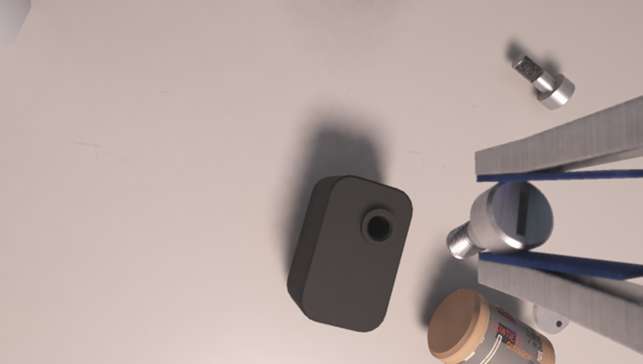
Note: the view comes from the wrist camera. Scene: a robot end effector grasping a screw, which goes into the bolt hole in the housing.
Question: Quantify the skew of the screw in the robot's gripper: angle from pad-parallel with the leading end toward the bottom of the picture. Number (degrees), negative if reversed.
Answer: 19
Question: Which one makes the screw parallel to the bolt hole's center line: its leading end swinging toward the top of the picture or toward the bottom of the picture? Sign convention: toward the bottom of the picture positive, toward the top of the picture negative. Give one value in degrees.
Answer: -19
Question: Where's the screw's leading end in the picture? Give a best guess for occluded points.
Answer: x=459, y=244
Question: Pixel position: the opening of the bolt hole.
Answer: x=379, y=227
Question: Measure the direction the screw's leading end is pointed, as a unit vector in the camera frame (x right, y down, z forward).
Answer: [-0.21, 0.34, 0.92]
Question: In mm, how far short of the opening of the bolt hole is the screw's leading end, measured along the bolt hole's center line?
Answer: 76.7 mm
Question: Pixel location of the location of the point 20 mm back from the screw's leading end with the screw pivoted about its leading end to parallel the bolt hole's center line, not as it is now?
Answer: x=494, y=251
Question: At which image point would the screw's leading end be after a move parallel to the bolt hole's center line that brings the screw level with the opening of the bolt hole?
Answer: x=379, y=225
